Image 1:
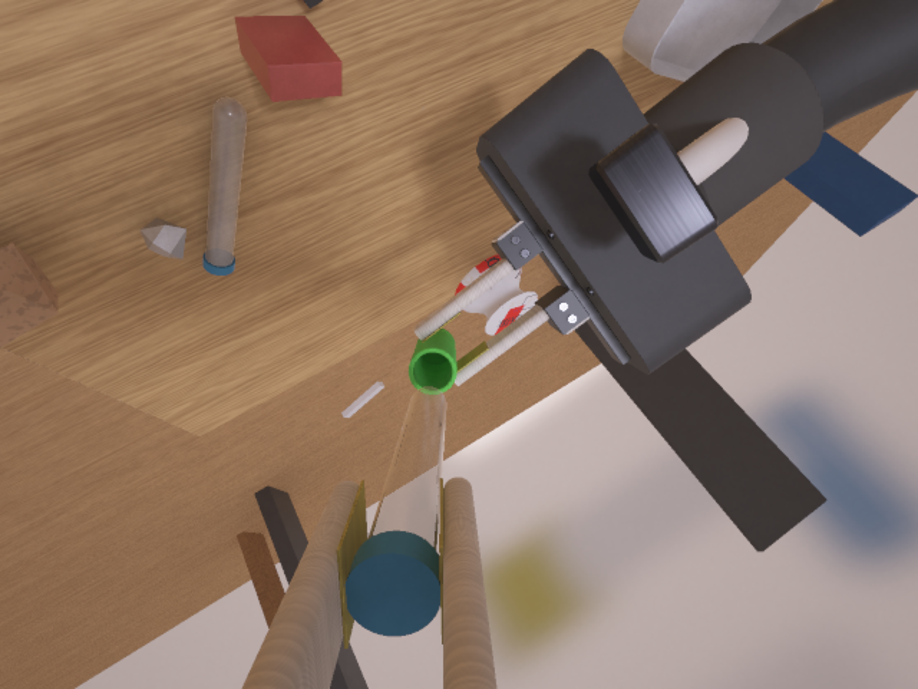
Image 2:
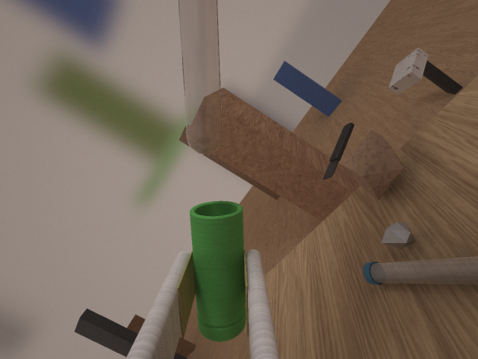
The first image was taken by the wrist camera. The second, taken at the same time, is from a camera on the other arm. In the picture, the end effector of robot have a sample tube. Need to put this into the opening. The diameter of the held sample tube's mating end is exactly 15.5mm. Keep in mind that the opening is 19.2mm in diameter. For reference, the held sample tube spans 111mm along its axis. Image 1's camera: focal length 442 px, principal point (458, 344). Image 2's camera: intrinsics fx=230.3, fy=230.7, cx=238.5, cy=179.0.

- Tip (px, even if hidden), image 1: (429, 399)
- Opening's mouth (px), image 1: (432, 371)
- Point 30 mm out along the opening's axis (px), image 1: (430, 391)
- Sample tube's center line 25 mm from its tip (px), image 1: (425, 421)
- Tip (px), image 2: (205, 154)
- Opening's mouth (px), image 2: (216, 208)
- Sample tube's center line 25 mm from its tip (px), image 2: (202, 95)
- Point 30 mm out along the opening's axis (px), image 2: (213, 140)
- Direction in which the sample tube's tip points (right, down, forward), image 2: [0.02, 0.98, 0.18]
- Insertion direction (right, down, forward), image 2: [0.03, 0.98, 0.20]
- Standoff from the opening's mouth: 24 mm
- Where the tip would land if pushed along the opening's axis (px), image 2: (208, 205)
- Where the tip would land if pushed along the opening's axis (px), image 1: (431, 382)
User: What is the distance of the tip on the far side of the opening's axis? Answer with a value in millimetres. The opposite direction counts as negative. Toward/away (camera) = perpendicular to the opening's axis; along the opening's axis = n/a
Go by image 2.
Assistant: +4
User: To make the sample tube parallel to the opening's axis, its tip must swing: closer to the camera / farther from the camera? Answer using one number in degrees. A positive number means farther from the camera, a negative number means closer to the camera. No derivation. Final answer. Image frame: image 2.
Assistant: +1
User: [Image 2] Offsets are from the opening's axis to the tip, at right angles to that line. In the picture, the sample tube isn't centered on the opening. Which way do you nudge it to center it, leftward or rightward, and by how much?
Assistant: Rightward, 3 mm
